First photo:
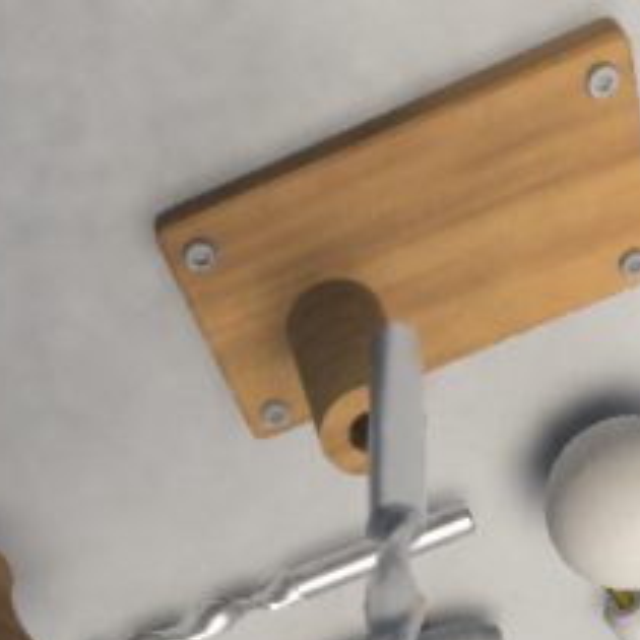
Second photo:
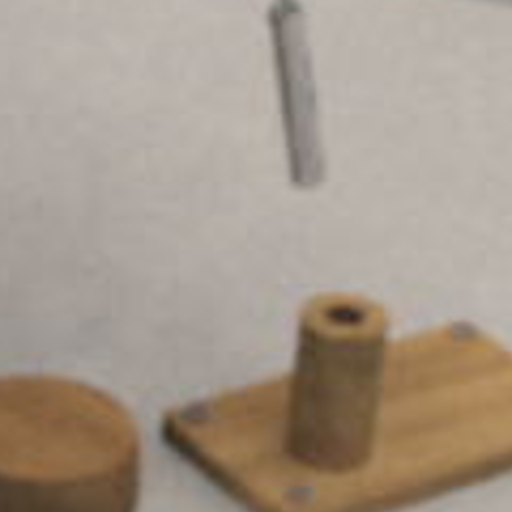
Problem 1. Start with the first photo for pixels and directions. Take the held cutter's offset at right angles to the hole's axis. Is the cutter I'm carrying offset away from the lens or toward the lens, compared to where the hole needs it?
It's offset toward the lens.

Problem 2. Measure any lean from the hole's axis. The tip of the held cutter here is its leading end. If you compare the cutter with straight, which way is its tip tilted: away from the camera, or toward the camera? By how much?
Away from the camera, 5 degrees

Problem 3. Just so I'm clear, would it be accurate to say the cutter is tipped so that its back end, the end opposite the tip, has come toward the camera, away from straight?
Yes

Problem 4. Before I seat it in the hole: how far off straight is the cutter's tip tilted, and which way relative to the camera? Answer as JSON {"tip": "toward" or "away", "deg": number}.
{"tip": "away", "deg": 5}

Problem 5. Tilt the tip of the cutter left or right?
Left
